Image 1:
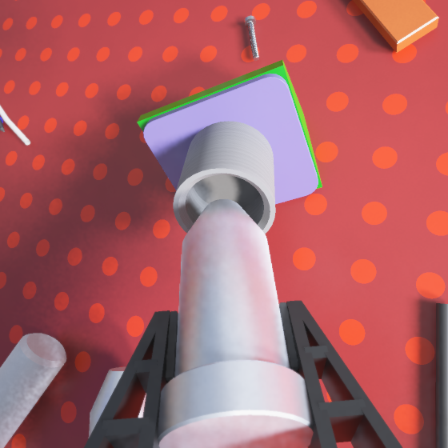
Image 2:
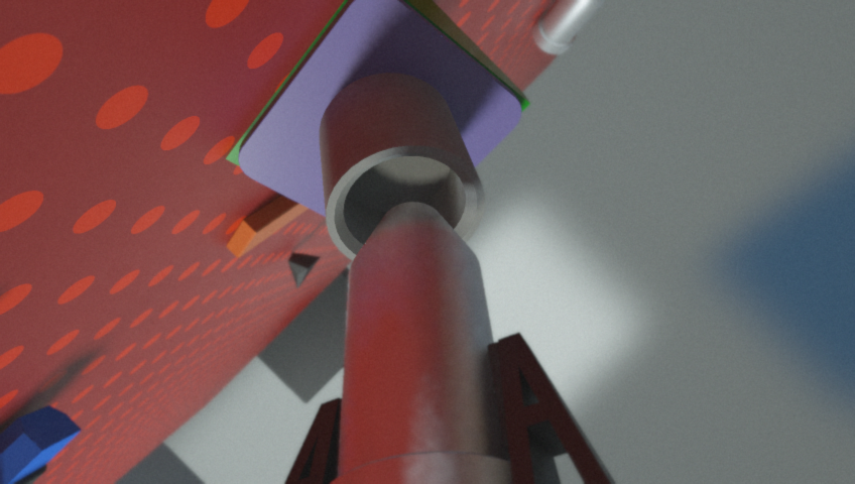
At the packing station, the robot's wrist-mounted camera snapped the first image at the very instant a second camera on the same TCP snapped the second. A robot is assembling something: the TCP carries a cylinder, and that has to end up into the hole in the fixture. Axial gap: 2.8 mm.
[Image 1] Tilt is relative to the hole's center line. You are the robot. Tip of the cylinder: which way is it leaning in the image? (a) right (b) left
b

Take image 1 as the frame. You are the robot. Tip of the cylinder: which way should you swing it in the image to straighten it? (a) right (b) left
a

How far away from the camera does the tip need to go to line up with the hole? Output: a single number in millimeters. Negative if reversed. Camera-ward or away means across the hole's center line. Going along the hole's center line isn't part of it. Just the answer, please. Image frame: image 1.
1.1

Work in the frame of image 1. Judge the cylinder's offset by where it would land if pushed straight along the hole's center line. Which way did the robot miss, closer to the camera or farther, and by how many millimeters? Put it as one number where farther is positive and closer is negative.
-1.1 mm

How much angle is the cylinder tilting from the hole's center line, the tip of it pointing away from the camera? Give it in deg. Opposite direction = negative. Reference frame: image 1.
-1
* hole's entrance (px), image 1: (224, 211)
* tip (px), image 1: (222, 214)
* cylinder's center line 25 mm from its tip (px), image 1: (226, 275)
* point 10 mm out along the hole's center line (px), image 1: (221, 232)
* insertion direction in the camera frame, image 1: [0.06, -0.65, 0.76]
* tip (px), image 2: (412, 225)
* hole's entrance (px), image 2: (407, 214)
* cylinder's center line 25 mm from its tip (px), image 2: (417, 319)
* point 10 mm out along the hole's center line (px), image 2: (415, 245)
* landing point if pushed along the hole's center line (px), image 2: (409, 217)
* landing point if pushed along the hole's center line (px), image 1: (223, 208)
